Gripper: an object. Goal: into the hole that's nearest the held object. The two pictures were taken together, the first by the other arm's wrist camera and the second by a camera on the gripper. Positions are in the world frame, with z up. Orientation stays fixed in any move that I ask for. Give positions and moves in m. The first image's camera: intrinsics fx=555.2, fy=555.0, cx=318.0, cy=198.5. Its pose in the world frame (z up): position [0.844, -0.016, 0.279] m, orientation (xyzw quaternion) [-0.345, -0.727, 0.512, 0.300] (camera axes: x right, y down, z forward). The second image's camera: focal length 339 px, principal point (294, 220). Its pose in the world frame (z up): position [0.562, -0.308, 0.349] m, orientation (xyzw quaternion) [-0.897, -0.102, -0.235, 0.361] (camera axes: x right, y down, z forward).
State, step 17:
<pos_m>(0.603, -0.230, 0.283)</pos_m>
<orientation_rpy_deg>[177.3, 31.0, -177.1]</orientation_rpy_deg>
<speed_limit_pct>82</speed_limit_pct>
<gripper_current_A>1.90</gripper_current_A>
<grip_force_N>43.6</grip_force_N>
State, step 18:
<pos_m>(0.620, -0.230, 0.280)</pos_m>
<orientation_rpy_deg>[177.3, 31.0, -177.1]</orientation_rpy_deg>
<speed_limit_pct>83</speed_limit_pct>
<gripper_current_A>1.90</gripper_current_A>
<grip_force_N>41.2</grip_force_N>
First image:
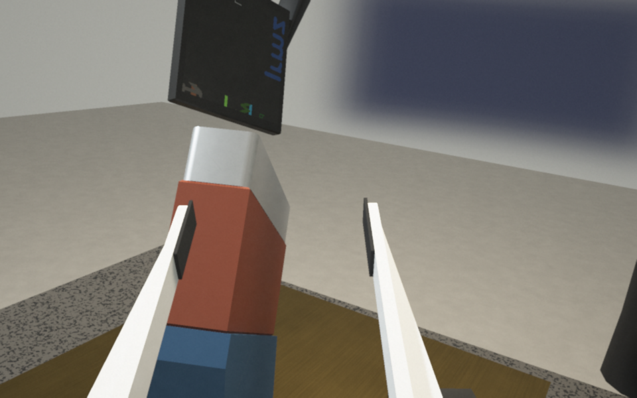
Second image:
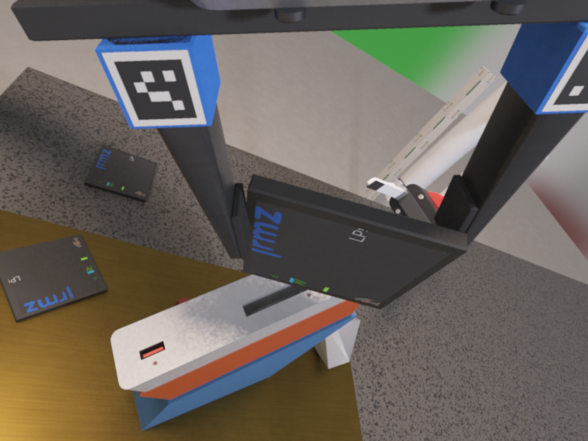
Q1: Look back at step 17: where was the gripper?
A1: (0.603, -0.230, 0.283)
